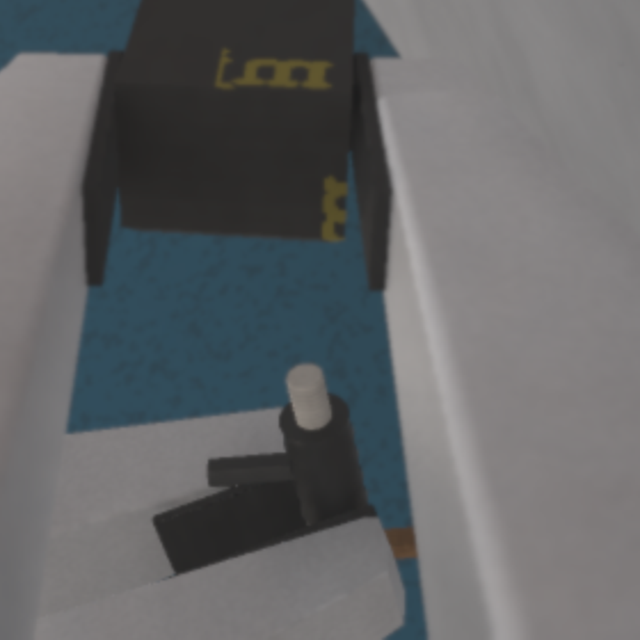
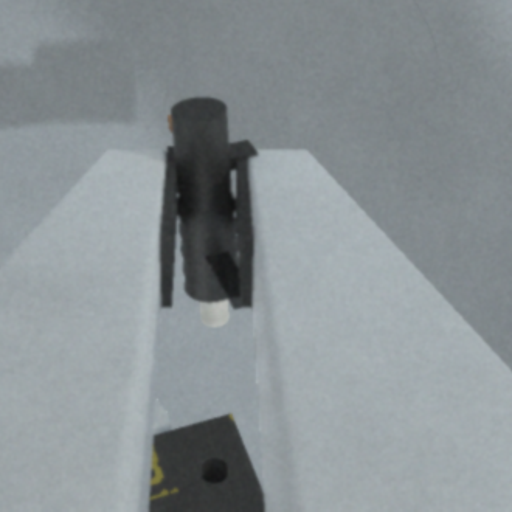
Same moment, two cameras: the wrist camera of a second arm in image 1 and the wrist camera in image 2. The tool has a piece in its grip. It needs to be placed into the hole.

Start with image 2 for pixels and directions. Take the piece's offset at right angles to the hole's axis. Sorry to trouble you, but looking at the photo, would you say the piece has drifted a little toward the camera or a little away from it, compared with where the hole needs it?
away
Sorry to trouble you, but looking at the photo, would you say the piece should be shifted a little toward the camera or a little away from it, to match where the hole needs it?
toward
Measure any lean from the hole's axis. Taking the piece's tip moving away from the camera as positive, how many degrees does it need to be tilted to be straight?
11.3°
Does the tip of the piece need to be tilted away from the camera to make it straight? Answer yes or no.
yes
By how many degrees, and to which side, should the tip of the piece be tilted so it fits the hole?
3.9° to the left
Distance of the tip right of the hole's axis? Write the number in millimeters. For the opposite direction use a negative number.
0
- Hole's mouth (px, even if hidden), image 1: x=245, y=166
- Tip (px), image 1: x=304, y=375
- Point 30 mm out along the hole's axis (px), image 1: x=243, y=403
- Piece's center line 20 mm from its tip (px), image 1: x=336, y=511
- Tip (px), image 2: x=215, y=318
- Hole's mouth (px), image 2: x=214, y=470
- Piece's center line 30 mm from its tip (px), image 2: x=200, y=127
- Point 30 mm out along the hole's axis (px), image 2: x=215, y=344
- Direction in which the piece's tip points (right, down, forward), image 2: [0.07, 0.88, 0.48]
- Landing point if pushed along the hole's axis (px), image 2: x=214, y=432
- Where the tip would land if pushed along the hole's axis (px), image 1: x=312, y=158
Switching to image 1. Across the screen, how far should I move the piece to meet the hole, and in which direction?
6 mm to the left
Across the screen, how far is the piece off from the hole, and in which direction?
6 mm to the right
